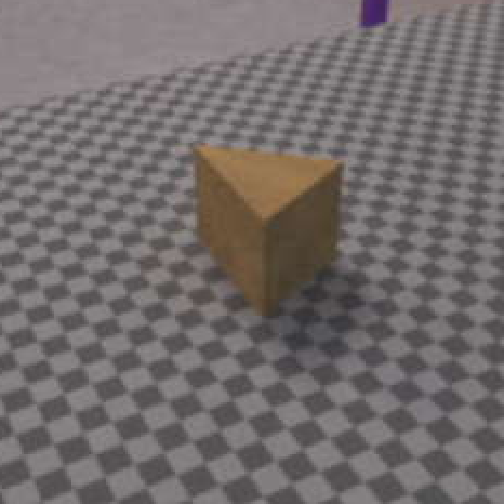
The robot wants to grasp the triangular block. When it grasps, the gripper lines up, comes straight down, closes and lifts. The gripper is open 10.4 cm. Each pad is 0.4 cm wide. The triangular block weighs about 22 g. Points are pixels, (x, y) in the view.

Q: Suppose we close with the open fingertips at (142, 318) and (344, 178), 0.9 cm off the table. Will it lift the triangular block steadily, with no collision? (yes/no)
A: yes
